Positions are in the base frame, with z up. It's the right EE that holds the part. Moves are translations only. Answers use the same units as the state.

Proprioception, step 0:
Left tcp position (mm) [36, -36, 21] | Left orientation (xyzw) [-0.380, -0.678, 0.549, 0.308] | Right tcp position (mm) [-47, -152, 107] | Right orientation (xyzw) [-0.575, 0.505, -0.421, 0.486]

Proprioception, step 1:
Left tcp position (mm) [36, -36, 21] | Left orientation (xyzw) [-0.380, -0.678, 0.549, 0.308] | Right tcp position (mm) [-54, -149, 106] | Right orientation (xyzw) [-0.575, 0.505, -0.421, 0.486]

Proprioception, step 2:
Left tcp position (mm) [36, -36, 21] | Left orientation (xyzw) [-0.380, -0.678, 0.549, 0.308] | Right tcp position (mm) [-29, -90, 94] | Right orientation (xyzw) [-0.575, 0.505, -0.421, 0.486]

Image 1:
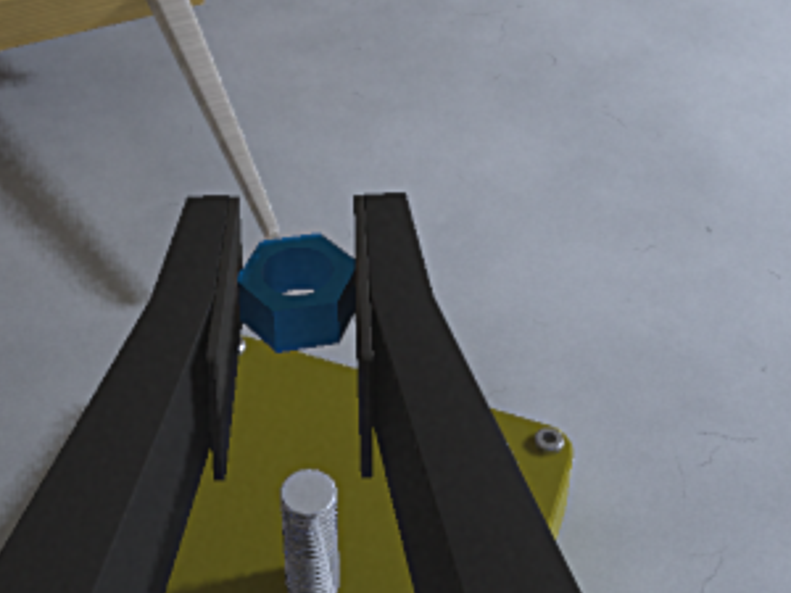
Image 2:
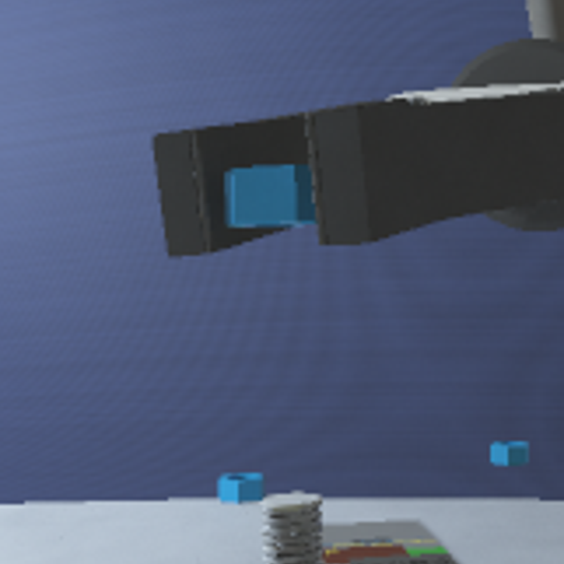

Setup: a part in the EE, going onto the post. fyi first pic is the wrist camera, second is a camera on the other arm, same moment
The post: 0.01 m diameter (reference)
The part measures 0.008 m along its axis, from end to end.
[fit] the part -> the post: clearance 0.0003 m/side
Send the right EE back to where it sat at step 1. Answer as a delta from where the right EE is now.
[-25, -59, 12]
